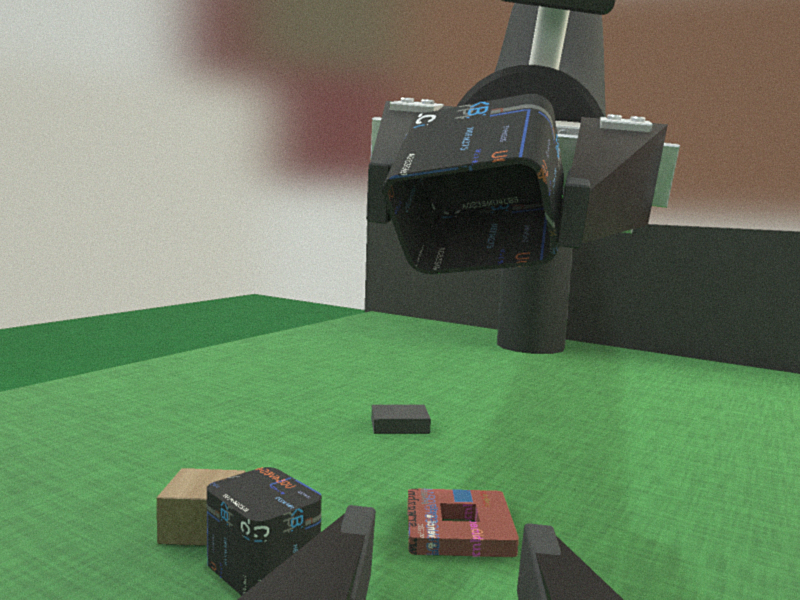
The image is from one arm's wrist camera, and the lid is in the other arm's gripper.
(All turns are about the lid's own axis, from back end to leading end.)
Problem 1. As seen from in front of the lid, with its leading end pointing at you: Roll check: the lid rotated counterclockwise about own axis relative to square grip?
yes
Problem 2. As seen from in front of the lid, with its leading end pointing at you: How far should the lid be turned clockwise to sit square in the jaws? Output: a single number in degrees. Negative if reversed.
+14
